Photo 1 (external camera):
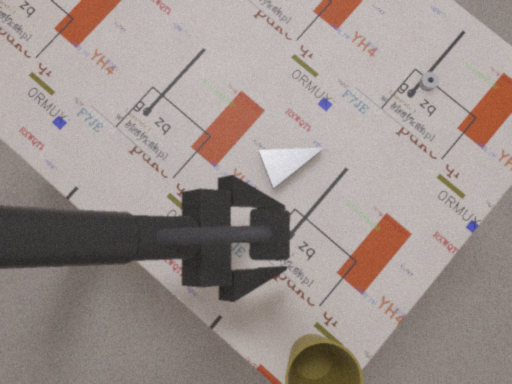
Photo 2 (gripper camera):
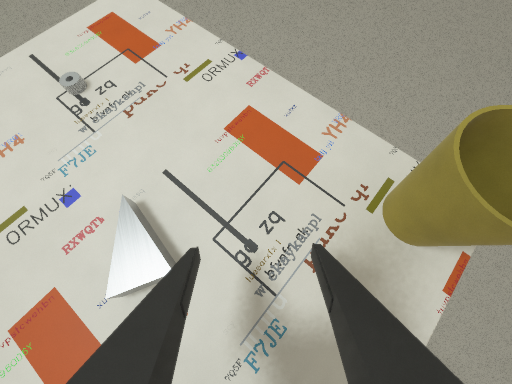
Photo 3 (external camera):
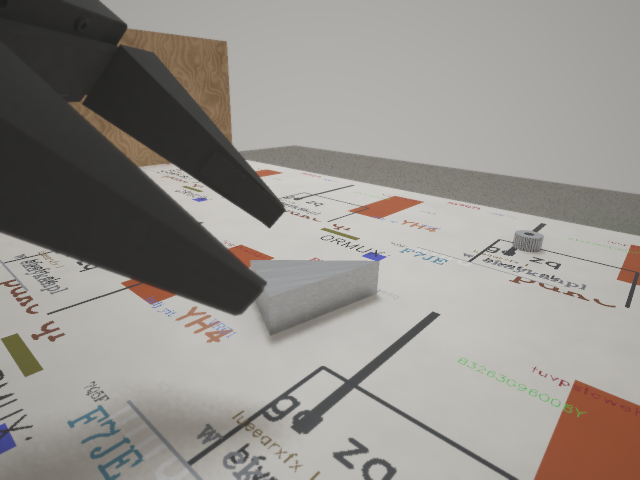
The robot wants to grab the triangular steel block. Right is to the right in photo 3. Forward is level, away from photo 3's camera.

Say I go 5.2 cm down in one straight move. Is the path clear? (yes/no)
yes
